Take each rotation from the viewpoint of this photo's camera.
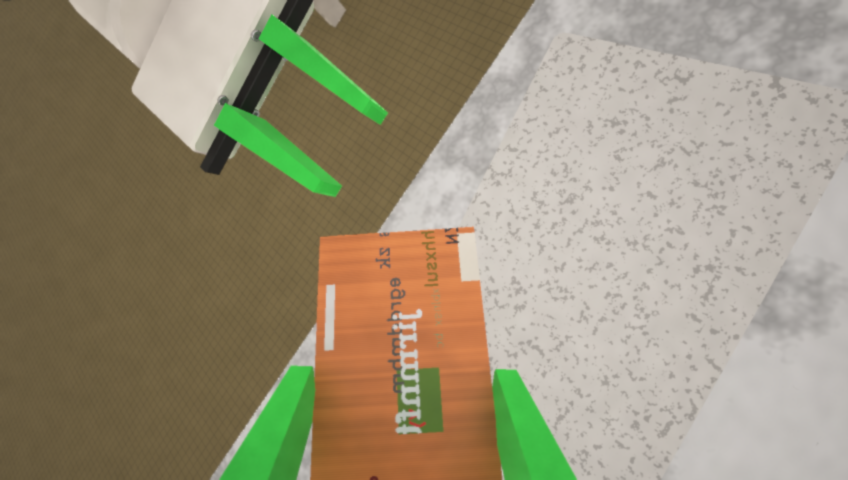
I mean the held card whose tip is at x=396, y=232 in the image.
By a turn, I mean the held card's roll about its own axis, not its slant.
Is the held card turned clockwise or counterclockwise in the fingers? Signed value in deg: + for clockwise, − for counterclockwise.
-5

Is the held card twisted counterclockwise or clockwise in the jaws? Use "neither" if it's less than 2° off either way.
counterclockwise
